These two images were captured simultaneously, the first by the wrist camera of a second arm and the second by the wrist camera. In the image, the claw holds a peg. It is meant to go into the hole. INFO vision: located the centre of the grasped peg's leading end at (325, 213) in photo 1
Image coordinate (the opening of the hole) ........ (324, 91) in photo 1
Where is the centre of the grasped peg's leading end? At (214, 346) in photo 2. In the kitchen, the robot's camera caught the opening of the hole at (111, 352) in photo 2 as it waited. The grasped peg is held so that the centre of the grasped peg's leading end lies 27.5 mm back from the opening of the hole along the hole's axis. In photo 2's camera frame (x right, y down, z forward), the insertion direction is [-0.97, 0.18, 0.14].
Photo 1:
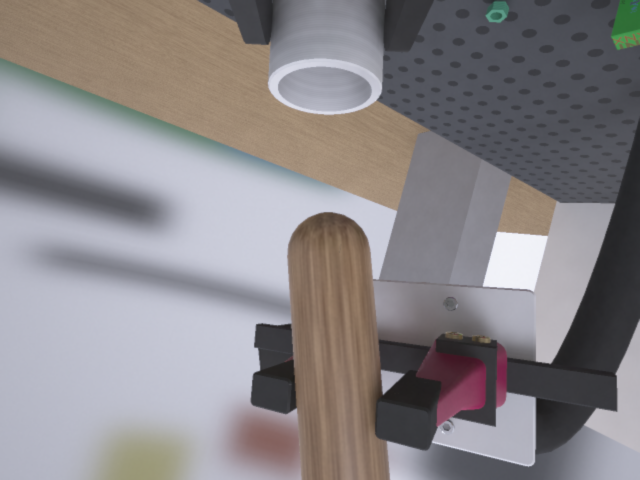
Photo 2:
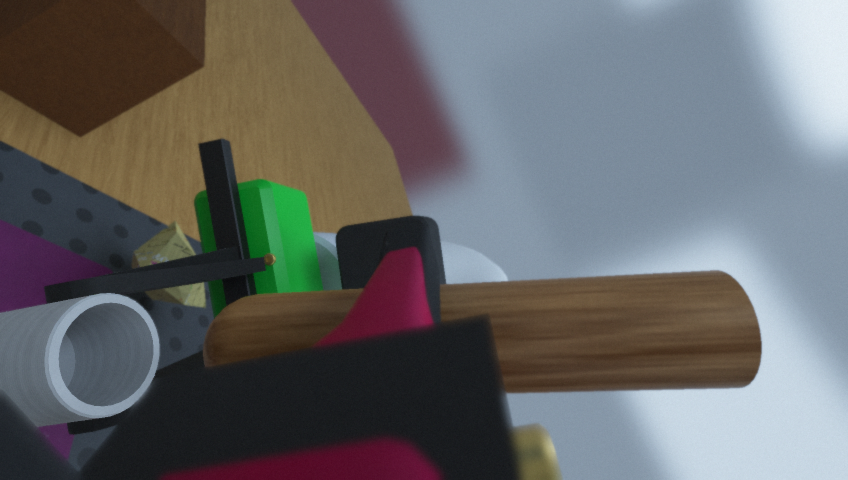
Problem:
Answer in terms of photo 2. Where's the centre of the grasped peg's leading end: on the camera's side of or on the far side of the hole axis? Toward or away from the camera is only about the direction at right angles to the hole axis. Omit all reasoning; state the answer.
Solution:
camera's side

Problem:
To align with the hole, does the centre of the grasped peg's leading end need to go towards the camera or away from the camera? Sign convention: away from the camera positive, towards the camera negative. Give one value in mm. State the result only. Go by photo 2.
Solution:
4.0

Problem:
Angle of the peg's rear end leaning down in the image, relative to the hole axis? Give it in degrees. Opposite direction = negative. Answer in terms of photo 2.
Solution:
7

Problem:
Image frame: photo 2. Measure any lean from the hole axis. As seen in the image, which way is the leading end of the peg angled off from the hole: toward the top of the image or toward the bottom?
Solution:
top

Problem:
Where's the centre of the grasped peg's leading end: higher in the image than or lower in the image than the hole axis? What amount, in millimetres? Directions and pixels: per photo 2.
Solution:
2.2 mm lower

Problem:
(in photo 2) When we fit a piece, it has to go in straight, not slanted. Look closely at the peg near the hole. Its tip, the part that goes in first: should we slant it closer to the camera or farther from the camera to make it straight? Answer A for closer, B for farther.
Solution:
B

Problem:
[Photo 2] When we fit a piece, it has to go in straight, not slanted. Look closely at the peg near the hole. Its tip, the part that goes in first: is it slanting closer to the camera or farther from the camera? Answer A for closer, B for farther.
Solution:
A

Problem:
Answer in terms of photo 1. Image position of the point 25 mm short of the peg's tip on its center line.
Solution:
(333, 320)

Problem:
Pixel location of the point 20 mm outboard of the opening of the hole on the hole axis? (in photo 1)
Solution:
(320, 177)

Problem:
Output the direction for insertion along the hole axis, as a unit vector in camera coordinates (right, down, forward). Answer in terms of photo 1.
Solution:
[0.05, -1.00, 0.06]

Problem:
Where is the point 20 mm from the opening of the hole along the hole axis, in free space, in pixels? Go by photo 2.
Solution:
(194, 338)

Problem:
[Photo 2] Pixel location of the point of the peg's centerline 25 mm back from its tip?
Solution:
(338, 341)

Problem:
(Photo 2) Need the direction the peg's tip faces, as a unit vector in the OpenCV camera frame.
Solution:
[-0.99, 0.06, 0.11]

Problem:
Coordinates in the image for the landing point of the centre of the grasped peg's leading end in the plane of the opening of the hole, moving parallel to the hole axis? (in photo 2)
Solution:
(94, 366)

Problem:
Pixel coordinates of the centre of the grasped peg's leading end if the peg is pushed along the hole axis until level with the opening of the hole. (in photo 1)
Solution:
(331, 100)
